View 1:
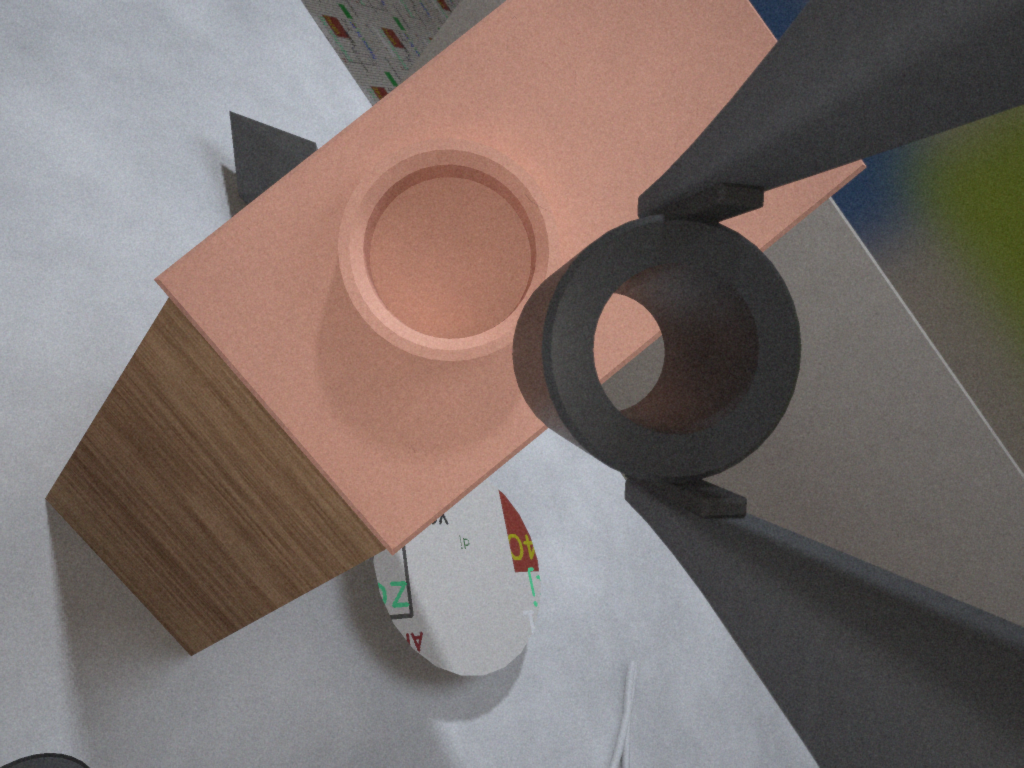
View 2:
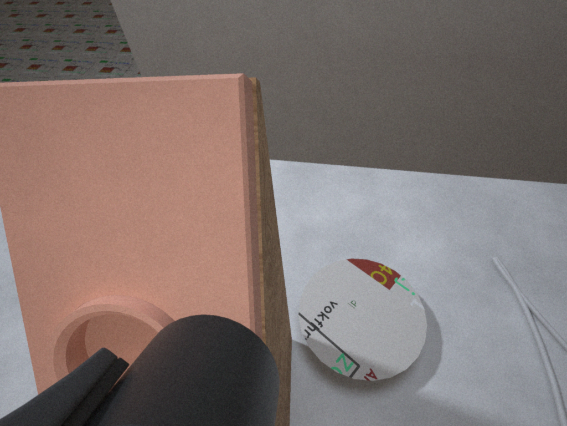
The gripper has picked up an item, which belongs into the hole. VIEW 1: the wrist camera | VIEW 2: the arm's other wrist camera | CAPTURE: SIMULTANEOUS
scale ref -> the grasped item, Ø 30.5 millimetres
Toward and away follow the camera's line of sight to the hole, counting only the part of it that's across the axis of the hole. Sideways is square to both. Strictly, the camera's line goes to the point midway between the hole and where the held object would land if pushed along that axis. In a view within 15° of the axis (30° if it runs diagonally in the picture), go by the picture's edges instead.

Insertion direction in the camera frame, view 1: [-0.08, -0.06, 0.99]
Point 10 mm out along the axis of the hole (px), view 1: (449, 241)
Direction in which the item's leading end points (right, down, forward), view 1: [-0.11, -0.03, 0.99]
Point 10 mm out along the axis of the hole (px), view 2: (92, 399)
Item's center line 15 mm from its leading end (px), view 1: (635, 351)
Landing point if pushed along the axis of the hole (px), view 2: (223, 345)
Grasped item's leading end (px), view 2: (209, 379)
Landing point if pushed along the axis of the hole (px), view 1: (590, 351)
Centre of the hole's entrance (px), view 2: (116, 371)

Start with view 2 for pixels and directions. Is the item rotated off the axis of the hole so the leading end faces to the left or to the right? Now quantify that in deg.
Right, 1°
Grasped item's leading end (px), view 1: (606, 352)

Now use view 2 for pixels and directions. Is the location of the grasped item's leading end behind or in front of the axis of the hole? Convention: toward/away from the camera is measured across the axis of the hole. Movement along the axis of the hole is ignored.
In front

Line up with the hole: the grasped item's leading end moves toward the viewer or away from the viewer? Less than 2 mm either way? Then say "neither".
Away
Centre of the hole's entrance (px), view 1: (450, 250)
